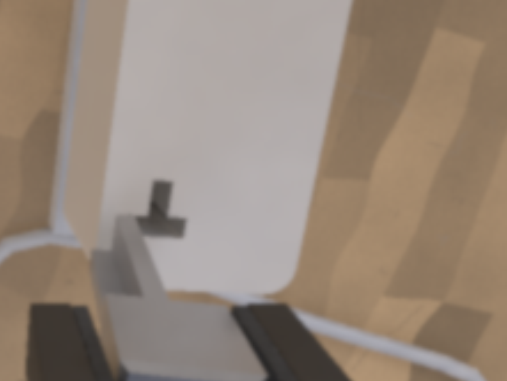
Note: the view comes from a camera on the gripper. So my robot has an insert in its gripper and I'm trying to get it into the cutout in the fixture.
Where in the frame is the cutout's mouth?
(158, 209)
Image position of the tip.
(121, 242)
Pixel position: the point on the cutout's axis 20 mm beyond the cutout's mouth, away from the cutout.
(190, 243)
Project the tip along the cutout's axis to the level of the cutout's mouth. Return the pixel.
(115, 234)
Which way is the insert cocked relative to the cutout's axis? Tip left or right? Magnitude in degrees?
9° right
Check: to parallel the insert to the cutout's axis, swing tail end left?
No
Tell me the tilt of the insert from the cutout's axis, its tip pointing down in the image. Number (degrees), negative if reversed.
4
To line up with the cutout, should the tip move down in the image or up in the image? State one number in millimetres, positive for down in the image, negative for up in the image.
-5
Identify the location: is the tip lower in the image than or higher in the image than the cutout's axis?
Lower
